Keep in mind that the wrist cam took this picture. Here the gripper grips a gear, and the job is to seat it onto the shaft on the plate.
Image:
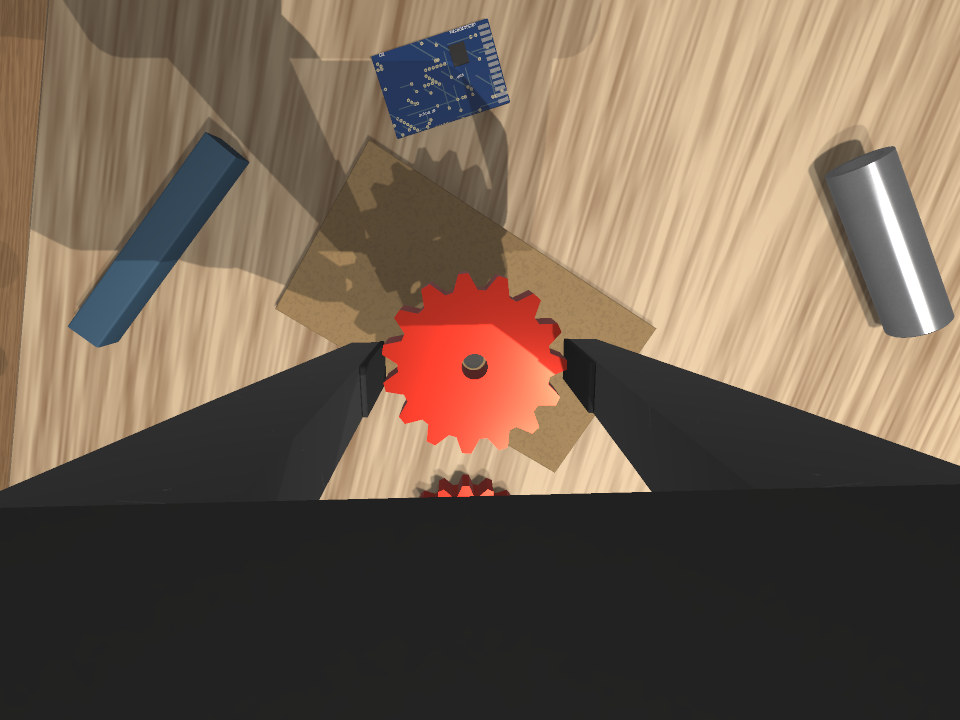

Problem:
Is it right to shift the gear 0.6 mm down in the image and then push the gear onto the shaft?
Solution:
Yes. It's already straight, so go ahead.

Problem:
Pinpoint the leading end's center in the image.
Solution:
(473, 358)

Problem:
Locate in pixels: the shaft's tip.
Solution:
(473, 359)

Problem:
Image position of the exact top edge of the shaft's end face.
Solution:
(473, 352)

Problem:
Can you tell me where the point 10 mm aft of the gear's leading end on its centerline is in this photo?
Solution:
(474, 366)

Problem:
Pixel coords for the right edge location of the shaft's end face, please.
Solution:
(480, 359)

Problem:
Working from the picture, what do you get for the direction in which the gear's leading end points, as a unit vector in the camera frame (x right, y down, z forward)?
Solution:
[-0.03, -0.22, 0.98]

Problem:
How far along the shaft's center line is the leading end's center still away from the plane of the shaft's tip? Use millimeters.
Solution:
Can't tell exactly when looking along the axis: about 0 to 4 mm. A look from the side would help.

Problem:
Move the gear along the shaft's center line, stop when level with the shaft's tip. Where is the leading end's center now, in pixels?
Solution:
(473, 357)

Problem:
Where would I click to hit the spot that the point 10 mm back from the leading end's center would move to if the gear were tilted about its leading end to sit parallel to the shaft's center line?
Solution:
(474, 366)
